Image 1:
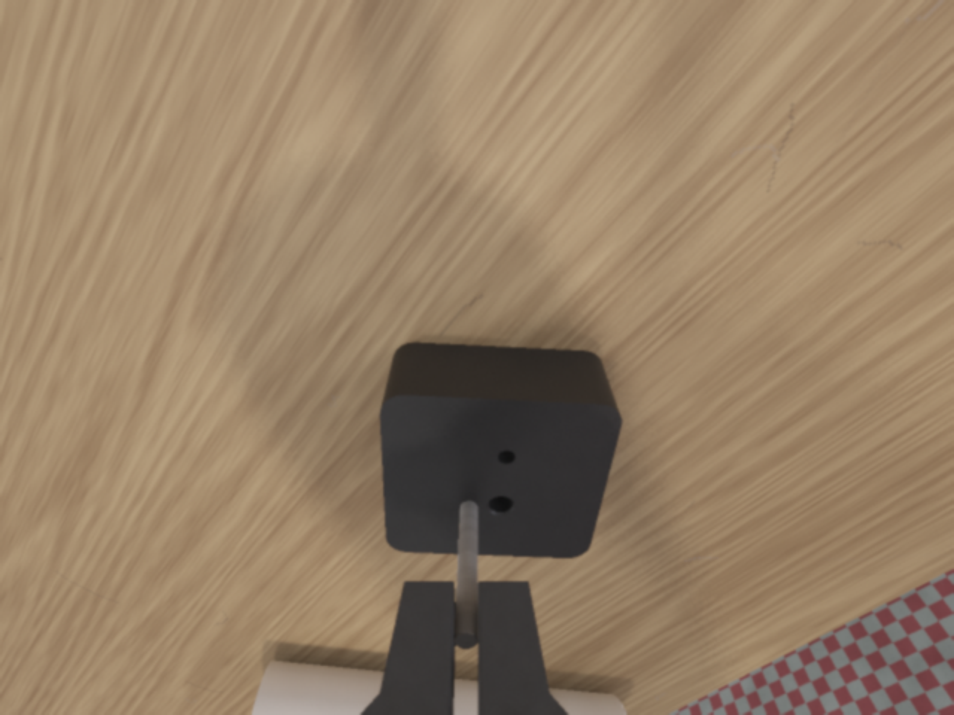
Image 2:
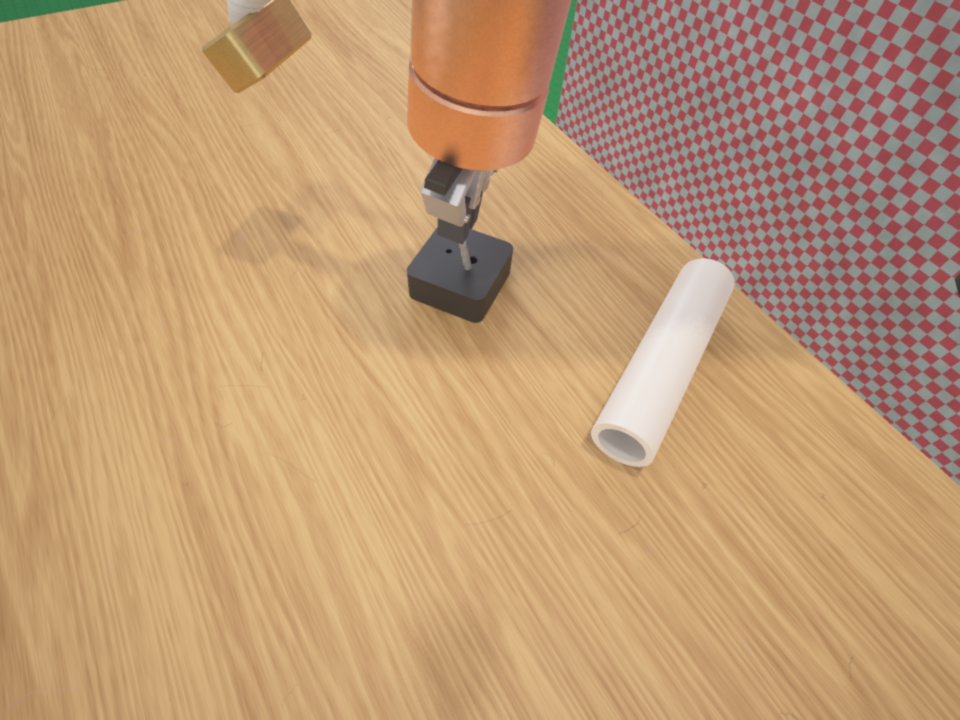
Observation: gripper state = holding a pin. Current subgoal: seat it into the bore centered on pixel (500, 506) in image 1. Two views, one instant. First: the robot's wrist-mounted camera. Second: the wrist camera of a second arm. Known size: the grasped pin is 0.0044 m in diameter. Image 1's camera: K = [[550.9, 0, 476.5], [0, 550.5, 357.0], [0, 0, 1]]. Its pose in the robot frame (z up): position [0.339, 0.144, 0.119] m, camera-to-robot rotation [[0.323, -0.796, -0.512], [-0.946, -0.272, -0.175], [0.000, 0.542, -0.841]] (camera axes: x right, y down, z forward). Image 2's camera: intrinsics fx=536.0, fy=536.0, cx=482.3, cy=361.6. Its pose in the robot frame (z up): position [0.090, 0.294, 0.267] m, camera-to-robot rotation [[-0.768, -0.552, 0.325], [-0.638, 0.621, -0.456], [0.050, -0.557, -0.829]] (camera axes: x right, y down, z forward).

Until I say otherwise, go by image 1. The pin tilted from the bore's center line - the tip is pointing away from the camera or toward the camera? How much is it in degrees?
away, 12°

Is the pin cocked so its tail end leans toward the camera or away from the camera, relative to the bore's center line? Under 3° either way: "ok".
toward

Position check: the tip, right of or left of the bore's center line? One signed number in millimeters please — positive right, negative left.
-8

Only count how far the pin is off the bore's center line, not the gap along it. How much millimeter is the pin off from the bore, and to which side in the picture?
8 mm to the left

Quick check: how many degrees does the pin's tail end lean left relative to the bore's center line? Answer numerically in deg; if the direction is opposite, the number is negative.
0
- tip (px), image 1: (469, 508)
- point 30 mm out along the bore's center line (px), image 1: (506, 617)
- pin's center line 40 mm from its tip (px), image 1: (466, 640)
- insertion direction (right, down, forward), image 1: [0.00, -0.54, 0.84]
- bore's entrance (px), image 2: (472, 259)
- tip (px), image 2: (468, 267)
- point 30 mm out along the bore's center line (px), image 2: (474, 223)
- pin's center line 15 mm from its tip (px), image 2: (463, 249)
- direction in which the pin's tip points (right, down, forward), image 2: [0.15, 0.61, 0.78]
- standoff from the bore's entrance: 1 mm
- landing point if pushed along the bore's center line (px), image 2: (468, 268)
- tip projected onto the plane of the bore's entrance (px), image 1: (469, 506)

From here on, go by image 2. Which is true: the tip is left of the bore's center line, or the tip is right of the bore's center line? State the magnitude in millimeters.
left, 3 mm

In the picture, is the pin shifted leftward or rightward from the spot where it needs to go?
It's shifted leftward.

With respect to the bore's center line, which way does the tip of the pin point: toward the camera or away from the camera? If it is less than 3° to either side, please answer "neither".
toward

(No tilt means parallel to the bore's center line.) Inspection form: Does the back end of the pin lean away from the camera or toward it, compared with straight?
The back end leans 4° away from the camera.
